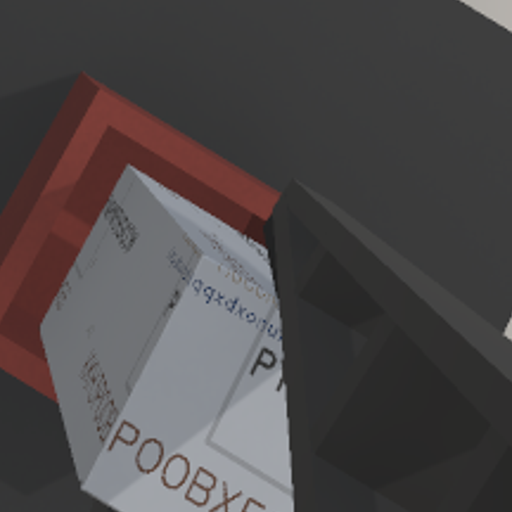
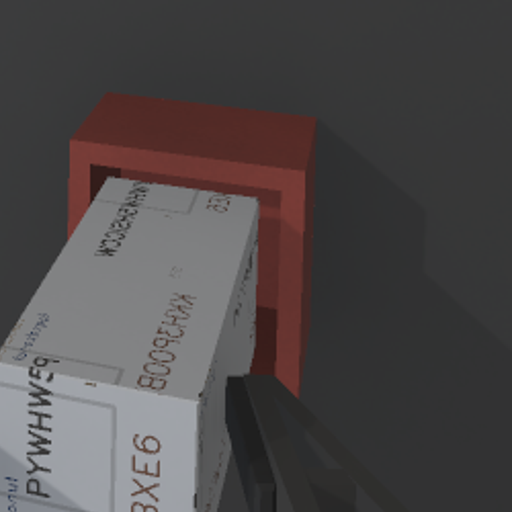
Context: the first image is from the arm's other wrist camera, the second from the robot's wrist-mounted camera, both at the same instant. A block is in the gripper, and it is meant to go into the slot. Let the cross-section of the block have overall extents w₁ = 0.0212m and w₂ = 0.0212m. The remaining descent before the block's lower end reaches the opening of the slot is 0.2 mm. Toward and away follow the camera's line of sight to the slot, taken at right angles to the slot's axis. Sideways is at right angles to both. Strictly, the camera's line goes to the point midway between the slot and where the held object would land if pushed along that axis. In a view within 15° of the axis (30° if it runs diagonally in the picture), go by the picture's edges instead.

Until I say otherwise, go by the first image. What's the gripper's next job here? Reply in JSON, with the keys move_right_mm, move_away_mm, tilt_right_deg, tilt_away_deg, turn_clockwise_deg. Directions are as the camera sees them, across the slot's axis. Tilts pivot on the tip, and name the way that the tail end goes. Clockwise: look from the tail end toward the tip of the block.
{"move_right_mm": -0.7, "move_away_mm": -1.3, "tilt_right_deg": 0, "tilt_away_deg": 0, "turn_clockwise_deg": 0}
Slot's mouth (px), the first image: [147, 283]
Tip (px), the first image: [158, 289]
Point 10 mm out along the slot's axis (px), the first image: [160, 304]
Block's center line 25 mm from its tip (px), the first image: [195, 348]
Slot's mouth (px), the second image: [181, 270]
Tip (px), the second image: [180, 260]
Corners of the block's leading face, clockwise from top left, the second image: [108, 176], [259, 197], [254, 348], [105, 321]
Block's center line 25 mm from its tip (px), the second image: [143, 352]
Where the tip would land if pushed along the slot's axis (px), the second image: [180, 260]
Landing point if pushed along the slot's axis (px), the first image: [158, 289]
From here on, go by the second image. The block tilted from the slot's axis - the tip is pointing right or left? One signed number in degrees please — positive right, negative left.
0
